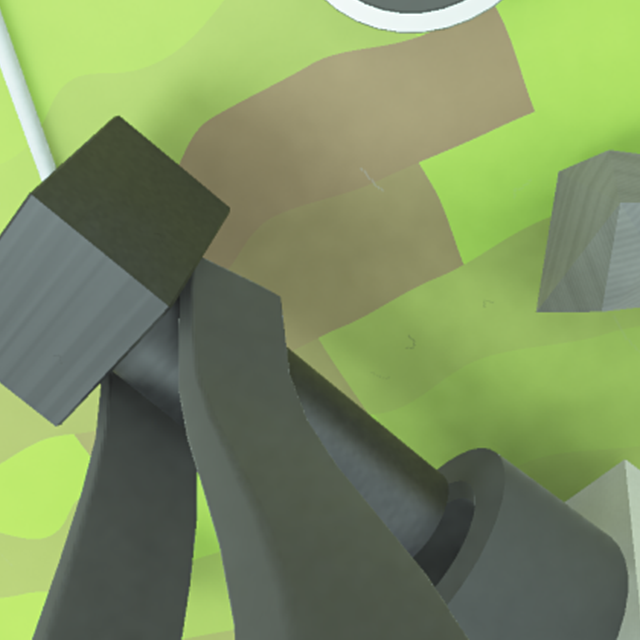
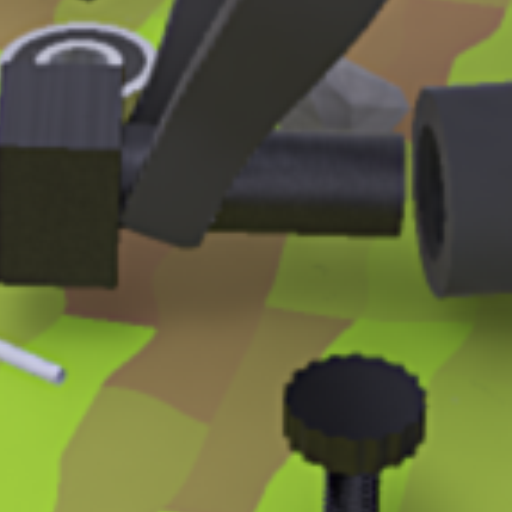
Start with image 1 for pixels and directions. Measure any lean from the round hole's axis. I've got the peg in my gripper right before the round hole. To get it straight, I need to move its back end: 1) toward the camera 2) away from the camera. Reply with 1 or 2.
2

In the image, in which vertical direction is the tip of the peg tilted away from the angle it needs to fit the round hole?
Down

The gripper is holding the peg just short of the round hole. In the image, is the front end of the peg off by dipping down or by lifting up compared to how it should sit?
down

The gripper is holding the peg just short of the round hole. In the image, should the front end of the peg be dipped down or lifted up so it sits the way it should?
up

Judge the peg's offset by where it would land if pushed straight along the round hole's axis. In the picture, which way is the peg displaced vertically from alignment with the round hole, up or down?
Up

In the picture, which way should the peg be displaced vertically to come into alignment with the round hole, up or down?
Down

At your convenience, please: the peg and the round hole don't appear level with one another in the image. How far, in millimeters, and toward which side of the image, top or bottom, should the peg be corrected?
Toward the bottom, 1.9 mm

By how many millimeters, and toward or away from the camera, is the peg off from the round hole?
1.9 mm toward the camera.
